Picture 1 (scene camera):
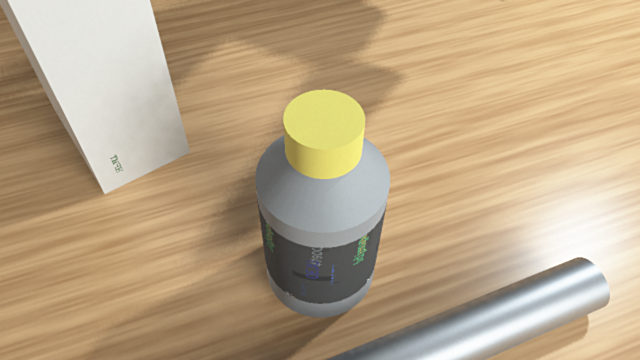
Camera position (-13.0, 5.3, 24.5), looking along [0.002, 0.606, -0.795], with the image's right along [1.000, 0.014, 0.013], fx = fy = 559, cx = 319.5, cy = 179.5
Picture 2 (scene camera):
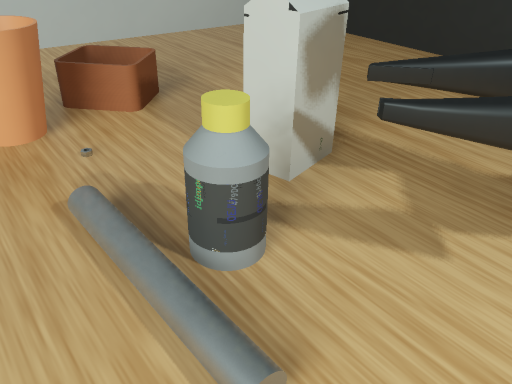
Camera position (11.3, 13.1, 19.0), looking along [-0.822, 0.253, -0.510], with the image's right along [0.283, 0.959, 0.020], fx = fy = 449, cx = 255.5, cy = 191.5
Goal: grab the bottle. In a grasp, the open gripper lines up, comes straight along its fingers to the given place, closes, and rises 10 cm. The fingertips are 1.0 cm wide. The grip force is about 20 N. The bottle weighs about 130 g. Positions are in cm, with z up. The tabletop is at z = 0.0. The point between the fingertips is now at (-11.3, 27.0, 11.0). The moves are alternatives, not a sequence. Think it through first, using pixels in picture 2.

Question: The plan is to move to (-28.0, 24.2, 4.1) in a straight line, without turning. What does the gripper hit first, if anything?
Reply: Path of the gripper's tip: (372, 88) to (247, 107)
Height above the table: 11.0 cm to 4.1 cm
After 7.6 cm, a finger hits the carton at (307, 80).
Answer: The carton

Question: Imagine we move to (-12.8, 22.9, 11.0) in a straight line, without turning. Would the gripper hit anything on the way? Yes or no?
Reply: Path of the gripper's tip: (372, 88) to (297, 85)
Height above the table: 11.0 cm to 11.0 cm
Nothing is in the way.
Answer: No
